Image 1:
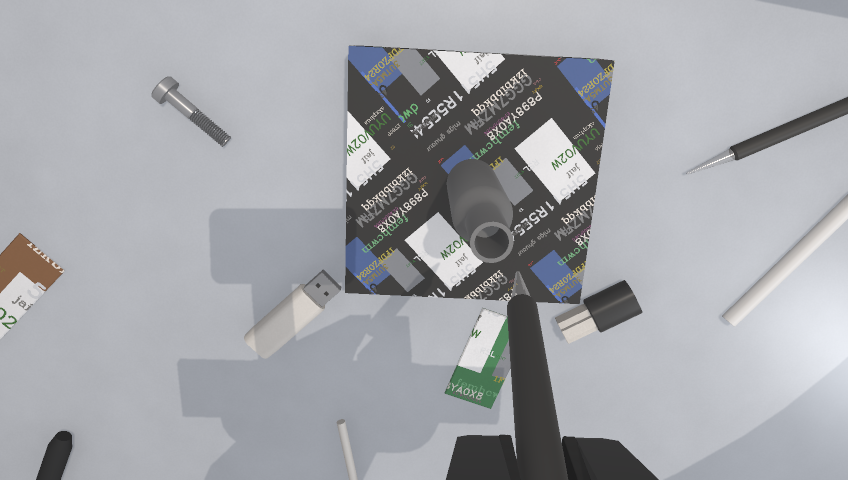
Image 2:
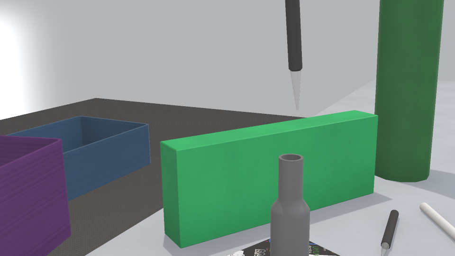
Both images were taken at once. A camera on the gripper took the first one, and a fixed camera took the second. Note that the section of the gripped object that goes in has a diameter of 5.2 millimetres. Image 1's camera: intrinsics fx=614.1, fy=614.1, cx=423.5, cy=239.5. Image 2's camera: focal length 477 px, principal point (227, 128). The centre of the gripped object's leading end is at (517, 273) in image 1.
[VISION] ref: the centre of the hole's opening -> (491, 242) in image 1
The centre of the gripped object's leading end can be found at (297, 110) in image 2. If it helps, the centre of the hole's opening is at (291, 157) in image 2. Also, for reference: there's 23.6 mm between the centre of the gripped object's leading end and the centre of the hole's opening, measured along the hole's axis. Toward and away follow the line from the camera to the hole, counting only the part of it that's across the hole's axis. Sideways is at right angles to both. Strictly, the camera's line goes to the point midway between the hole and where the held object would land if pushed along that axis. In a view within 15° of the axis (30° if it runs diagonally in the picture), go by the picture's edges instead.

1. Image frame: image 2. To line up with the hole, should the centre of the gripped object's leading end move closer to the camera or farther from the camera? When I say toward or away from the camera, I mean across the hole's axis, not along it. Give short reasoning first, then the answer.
Image 2: tip at (297, 110), hole at (291, 157)
Image 1: tip at (517, 273), hole at (491, 242)
Let g be the gap along the axis, d the offset away from image 2's camera, and s the offset to the right in image 2
s ≈ 2.8 mm
In image 2 it looks 23.4 mm out along the axis: 0.95 g + 0.3 d = 23.4
In image 1 it looks 3.7 mm across the axis (right is positive): 0.93 d + 0.37 s = 3.7
Solving: g = 23.7 mm, d = 2.9 mm
Answer: Closer
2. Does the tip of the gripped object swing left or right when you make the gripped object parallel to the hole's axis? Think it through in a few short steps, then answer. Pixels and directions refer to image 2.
Tip at (297, 110)
50 mm back along its center line: (292, 6)
If it were straight, that would be at (299, 5)
The difference has a component of 6.9 px left
At about 2.17 px/mm, that's 6.9 / 2.17 = 3.2 mm
Its rear end leans asin(3.2 / 50) = 4° that way, so its tip points right
Answer: Left
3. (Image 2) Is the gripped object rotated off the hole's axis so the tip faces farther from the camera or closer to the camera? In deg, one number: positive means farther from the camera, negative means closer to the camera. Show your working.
If it were straight, the gripped object would be seen about 78° from end-on
It's seen about 74° from end-on
Its rear end leans 78 - 74 = 4° closer to the camera, so its tip points farther from the camera
Answer: 4
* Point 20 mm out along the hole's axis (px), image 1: (500, 267)
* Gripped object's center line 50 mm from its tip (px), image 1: (530, 378)
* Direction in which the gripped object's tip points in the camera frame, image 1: [0.10, -0.32, 0.94]
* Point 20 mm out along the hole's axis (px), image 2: (291, 118)
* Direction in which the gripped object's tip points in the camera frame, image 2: [0.09, 0.95, 0.31]
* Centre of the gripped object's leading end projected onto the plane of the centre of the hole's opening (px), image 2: (296, 155)
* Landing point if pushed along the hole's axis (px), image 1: (505, 243)
